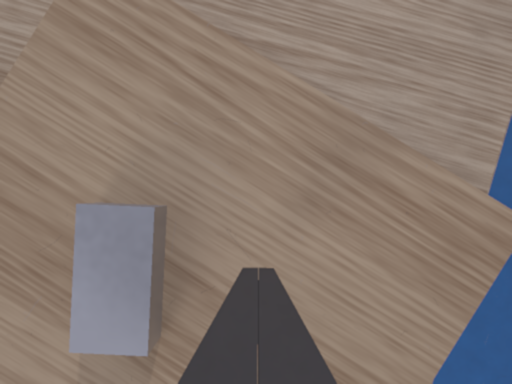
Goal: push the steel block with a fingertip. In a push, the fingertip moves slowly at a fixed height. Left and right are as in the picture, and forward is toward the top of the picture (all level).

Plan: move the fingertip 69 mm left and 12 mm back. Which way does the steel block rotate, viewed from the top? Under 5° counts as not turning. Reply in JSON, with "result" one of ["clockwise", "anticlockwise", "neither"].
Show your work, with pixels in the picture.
The push goes from [258, 273] to [103, 301].
In the picture, it goes mostly left.
The center of mass is at [121, 274].
The push's line passes below the center of mass.
Pushing left, below the center of mass, turns it clockwise.
Answer: {"result": "clockwise"}
